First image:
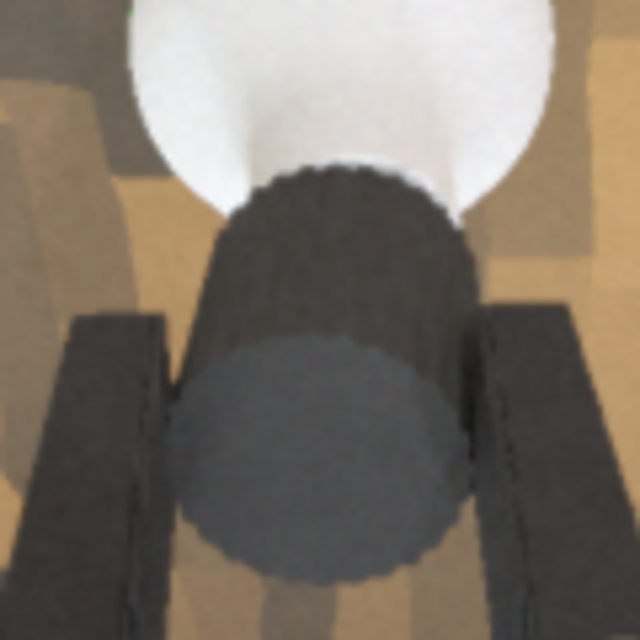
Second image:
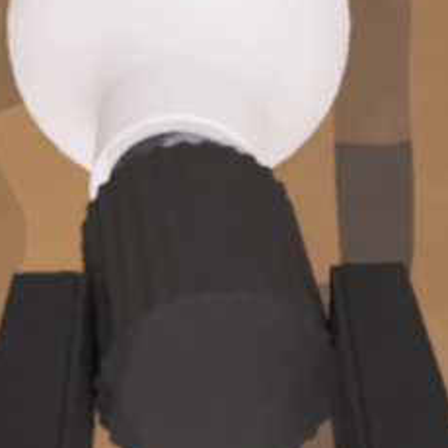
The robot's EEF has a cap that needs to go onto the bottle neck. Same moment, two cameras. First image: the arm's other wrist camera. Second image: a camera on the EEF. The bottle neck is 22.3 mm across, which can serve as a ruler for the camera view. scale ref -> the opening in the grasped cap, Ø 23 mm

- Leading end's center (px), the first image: x=343, y=283
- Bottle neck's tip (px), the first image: x=354, y=253
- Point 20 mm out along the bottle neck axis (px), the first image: x=360, y=367
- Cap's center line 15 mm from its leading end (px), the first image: x=330, y=368
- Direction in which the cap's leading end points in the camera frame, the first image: [0.10, -0.53, 0.84]
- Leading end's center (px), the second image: x=188, y=234
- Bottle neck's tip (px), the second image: x=177, y=194
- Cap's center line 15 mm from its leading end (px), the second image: x=202, y=306
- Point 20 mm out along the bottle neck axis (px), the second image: x=177, y=282
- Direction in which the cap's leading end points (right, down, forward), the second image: [-0.10, -0.58, 0.81]
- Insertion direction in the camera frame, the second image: [0.00, -0.56, 0.83]
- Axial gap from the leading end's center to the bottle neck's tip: 7.5 mm
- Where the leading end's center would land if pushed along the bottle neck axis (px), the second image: x=188, y=202
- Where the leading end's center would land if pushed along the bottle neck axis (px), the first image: x=341, y=243
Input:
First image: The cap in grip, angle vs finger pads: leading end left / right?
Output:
Right
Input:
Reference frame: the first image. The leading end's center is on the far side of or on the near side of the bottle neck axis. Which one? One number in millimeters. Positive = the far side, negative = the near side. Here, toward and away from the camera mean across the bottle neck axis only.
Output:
-1.3
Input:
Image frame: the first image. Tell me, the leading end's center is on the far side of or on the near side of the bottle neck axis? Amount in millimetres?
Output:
1.3 mm to the near side
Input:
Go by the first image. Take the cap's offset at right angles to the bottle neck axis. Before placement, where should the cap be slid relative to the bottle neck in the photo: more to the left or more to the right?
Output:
It should be slid more to the right.
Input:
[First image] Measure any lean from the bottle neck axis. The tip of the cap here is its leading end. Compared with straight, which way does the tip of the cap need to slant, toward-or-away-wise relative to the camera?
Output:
Toward the camera
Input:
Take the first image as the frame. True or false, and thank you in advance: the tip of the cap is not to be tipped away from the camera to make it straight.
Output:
True
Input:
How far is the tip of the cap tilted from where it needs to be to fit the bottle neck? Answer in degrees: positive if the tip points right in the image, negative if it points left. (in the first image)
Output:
+6°
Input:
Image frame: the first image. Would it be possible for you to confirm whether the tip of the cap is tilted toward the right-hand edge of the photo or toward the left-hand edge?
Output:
It is tilted toward the right-hand edge.
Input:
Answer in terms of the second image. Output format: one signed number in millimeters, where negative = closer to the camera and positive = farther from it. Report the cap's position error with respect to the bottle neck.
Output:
1.2
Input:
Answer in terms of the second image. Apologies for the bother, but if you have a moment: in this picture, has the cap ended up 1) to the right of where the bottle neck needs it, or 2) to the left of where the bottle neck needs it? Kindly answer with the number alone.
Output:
1
